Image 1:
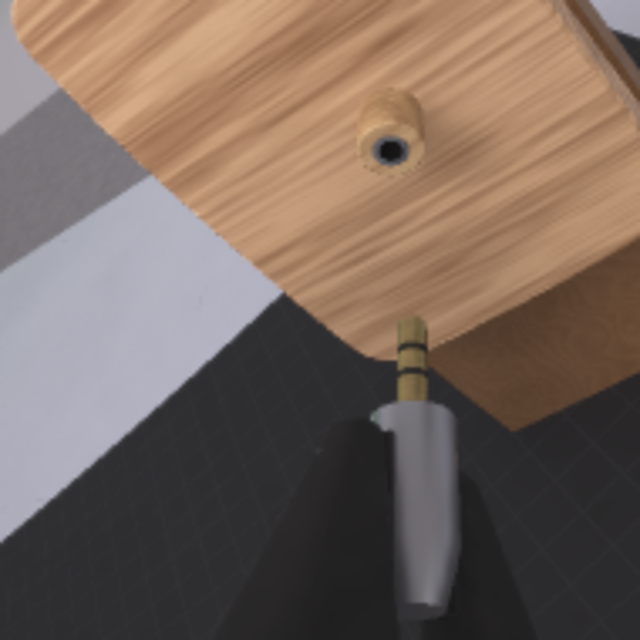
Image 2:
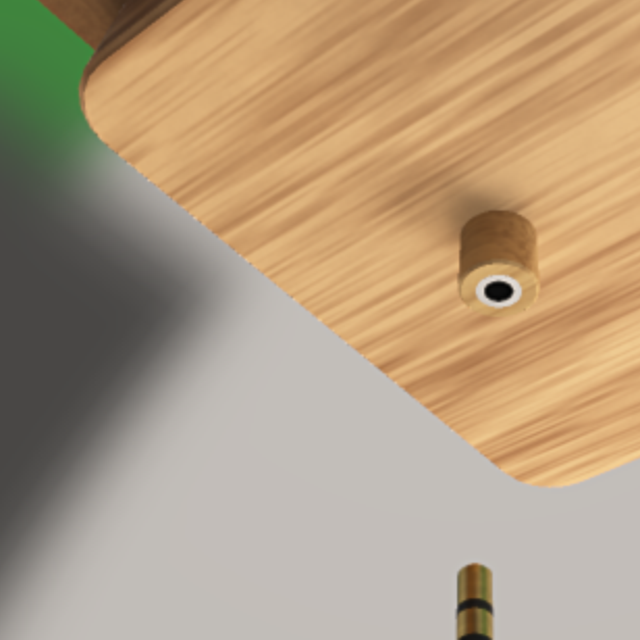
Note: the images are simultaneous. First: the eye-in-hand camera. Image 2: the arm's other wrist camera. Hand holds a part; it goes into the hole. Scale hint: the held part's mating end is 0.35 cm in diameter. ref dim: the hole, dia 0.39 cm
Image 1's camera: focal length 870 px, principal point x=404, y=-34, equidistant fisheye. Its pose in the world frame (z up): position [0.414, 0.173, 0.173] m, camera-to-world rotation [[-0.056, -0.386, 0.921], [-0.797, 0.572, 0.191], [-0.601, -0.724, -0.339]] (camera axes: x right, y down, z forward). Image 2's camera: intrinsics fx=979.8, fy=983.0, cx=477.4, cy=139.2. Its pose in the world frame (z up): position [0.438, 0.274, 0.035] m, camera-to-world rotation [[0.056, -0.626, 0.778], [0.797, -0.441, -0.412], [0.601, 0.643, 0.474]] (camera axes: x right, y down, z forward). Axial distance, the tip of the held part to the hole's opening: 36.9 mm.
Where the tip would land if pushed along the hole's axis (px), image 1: x=406, y=142
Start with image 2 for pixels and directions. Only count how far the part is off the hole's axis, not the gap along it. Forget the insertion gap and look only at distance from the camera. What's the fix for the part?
Move it toward the camera.
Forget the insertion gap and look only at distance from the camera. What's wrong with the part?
Too far from the camera.
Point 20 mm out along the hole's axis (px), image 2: x=498, y=420
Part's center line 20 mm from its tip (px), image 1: x=413, y=469
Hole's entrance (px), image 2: x=498, y=291
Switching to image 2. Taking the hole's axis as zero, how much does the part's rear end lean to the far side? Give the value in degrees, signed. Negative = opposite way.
-6
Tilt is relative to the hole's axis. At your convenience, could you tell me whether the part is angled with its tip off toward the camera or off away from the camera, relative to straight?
Away
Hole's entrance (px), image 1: x=390, y=150
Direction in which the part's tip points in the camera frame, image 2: [0.00, -0.51, 0.86]
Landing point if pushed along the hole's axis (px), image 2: x=480, y=299
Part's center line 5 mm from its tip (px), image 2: x=474, y=617
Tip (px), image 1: x=412, y=321
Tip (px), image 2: x=475, y=570
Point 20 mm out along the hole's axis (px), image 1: x=391, y=238
